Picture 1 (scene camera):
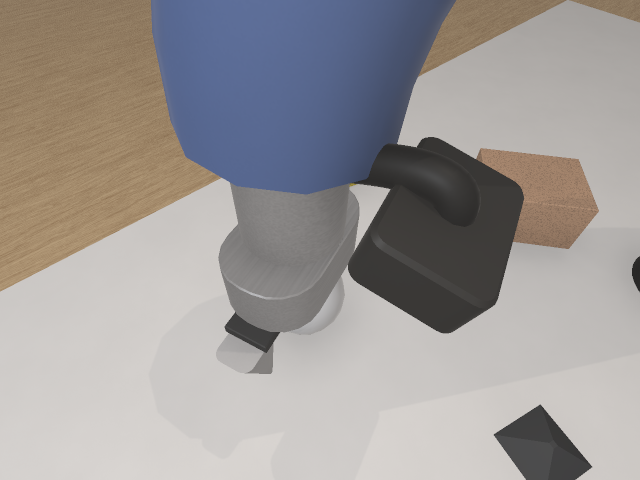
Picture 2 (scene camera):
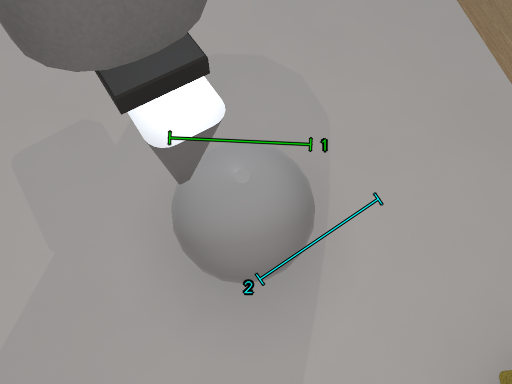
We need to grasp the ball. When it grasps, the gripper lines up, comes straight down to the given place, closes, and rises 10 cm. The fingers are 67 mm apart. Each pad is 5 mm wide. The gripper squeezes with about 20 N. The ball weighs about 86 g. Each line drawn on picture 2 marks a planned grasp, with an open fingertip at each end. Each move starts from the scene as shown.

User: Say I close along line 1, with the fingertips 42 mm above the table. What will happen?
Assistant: It slips out as the fingers close.

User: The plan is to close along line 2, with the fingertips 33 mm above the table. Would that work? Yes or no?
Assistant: No
